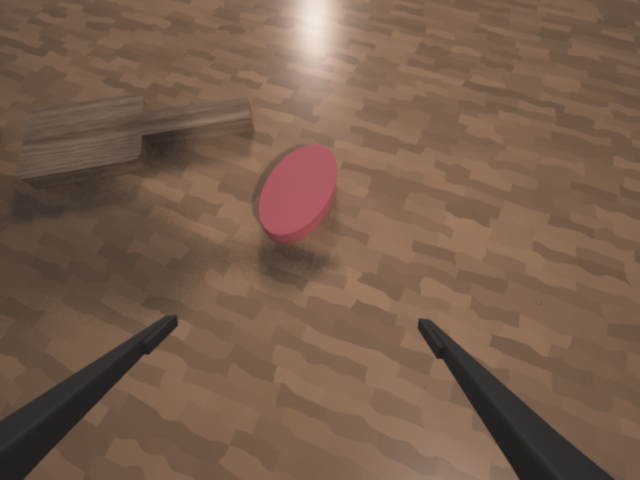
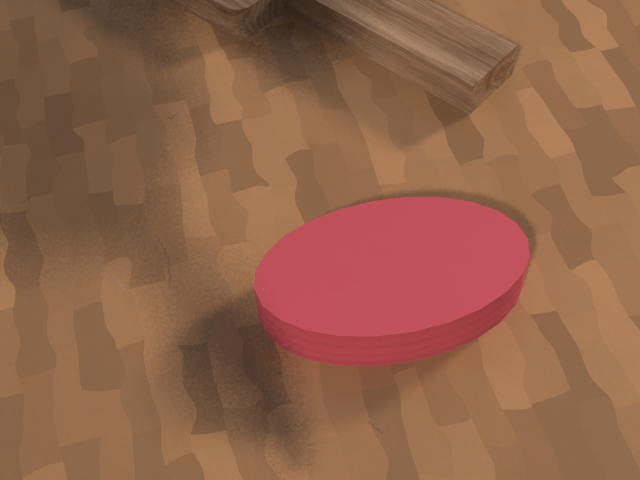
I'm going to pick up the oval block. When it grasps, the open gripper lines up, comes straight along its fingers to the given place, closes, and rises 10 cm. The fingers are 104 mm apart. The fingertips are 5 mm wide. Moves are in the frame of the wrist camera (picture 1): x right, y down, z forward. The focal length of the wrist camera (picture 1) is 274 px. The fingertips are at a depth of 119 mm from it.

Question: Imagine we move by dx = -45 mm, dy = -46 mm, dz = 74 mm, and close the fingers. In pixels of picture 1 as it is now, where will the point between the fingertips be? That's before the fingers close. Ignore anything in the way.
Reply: (242, 224)

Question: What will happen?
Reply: A finger catches its edge, and pushes it aside.
